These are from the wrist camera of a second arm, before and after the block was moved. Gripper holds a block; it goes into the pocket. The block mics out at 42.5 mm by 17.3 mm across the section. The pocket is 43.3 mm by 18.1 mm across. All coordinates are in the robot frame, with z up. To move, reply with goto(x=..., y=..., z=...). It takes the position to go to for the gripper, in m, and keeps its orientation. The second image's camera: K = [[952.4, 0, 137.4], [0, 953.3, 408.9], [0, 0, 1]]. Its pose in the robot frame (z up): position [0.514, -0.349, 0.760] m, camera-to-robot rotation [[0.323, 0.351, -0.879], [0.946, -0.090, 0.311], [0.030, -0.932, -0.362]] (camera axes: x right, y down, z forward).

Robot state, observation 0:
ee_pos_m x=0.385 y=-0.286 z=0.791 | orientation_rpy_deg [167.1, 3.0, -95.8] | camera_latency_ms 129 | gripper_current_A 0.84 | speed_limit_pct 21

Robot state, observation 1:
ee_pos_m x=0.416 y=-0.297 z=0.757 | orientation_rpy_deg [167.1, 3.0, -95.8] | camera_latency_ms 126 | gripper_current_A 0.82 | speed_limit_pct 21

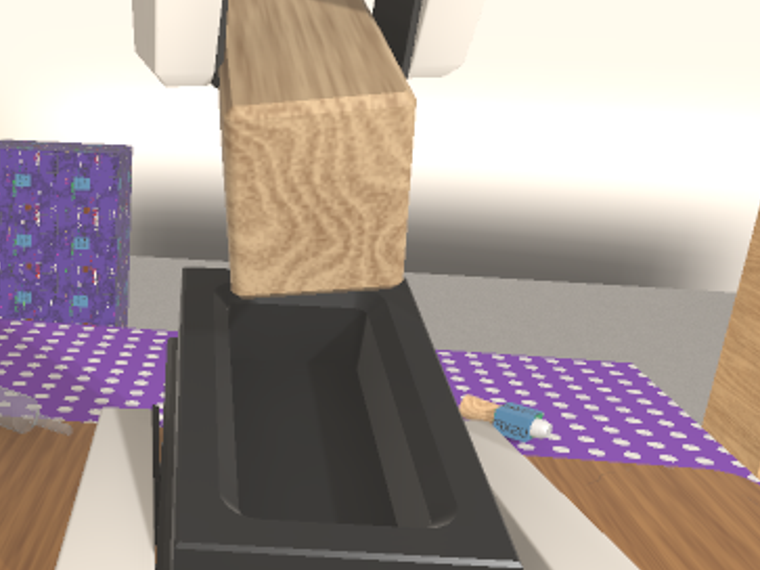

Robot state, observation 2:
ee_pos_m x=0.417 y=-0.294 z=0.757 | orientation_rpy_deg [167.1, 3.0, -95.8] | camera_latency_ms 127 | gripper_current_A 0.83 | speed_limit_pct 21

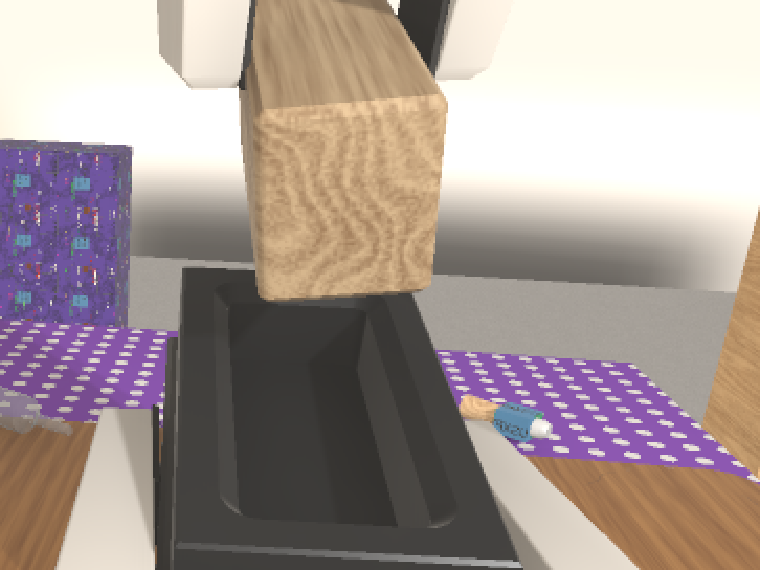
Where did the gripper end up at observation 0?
x=0.385 y=-0.286 z=0.791

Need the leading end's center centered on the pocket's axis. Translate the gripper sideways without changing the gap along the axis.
goto(x=0.433, y=-0.301, z=0.753)

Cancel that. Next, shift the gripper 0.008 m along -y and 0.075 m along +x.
goto(x=0.492, y=-0.302, z=0.757)
